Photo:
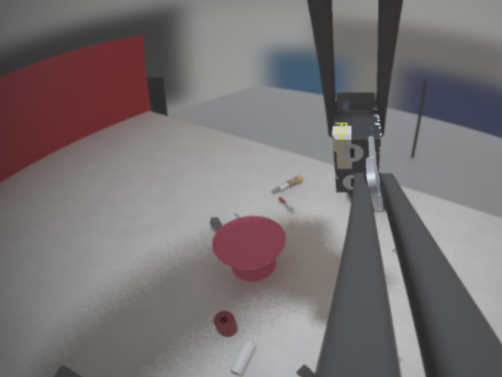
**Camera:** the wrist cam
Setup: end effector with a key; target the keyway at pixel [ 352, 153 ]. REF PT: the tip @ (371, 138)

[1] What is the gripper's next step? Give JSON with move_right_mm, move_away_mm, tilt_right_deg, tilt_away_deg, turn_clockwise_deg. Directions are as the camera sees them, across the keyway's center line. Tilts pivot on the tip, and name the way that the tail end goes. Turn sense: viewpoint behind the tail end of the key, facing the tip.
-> {"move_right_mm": -11.2, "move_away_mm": 15.3, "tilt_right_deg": 1, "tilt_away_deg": 1, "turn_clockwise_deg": 13}
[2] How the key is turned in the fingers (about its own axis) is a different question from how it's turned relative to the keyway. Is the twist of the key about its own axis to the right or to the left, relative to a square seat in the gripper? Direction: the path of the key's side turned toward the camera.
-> Left
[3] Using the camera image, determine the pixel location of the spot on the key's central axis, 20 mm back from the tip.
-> (373, 161)
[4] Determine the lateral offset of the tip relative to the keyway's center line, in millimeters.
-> 19
